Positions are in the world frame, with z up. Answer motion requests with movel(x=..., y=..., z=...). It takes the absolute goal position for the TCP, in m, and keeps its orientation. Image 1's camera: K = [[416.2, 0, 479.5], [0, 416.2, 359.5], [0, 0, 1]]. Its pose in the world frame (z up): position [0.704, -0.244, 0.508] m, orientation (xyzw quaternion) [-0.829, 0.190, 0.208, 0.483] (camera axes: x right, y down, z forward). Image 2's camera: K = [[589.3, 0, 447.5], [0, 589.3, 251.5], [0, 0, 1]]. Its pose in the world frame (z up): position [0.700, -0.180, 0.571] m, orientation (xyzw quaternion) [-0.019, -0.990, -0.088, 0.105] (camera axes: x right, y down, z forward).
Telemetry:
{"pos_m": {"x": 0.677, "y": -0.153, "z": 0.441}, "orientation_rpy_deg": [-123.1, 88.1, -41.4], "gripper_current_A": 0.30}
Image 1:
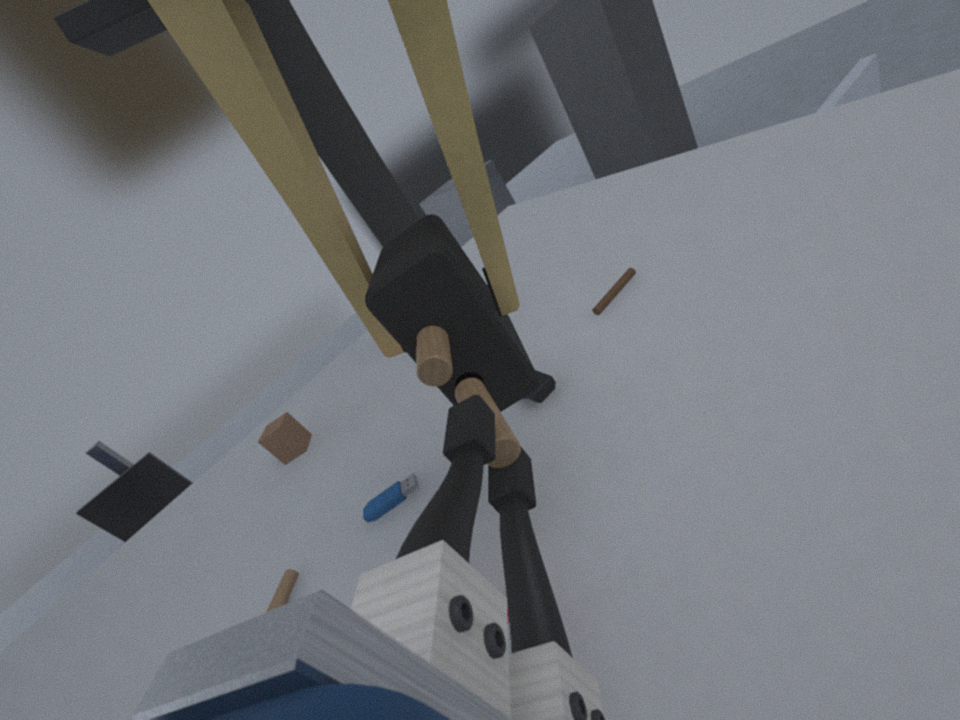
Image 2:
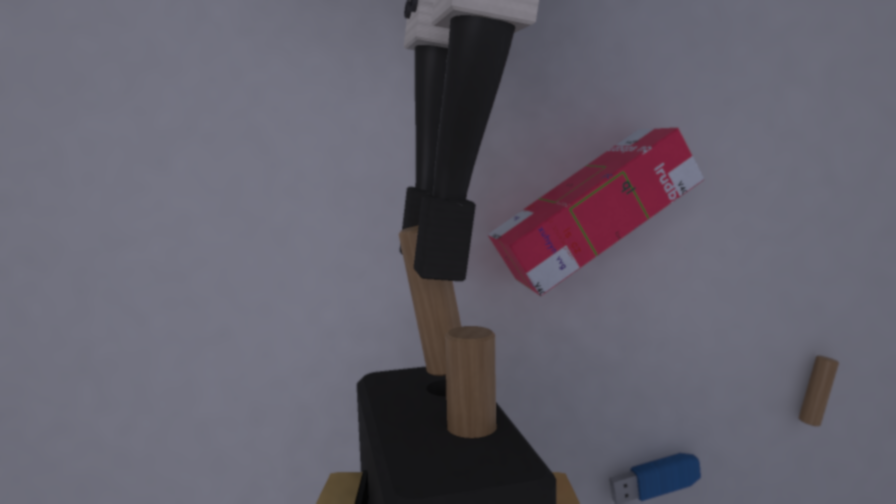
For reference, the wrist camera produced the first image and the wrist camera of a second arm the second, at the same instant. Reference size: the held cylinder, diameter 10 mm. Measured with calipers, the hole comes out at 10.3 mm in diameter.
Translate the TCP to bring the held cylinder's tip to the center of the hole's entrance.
movel(x=0.677, y=-0.148, z=0.440)

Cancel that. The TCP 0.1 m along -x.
movel(x=0.577, y=-0.153, z=0.441)
